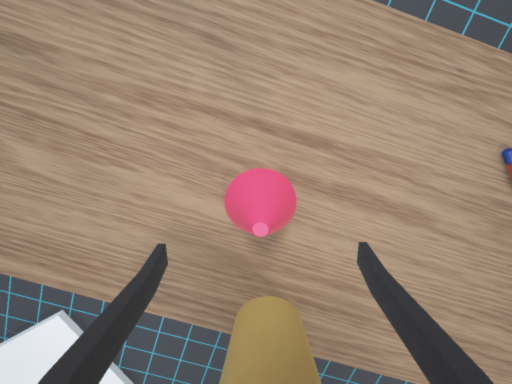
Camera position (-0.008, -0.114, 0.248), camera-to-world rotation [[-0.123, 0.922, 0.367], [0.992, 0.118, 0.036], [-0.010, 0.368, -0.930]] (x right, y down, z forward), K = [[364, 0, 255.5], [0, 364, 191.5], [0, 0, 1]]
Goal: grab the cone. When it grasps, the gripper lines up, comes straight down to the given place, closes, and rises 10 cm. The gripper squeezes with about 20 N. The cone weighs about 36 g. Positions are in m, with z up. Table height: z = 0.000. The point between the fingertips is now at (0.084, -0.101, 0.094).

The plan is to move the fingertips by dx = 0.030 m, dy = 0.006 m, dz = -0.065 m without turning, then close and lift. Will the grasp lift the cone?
No.

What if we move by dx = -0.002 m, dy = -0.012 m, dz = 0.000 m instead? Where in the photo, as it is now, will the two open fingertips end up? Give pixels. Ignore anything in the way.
(142, 248) and (333, 246)

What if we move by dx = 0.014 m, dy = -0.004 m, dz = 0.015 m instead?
(149, 295) and (350, 294)

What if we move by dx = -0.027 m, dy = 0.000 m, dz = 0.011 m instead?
(162, 213) and (378, 211)

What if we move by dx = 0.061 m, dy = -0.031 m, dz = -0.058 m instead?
(139, 280) and (273, 279)

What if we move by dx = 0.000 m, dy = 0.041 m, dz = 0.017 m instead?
(248, 283) and (456, 282)

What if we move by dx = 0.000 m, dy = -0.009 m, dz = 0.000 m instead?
(149, 252) and (340, 250)

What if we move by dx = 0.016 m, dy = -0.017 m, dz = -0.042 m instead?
(154, 238) and (307, 237)

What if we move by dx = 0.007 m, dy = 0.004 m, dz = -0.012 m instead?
(178, 253) and (355, 252)
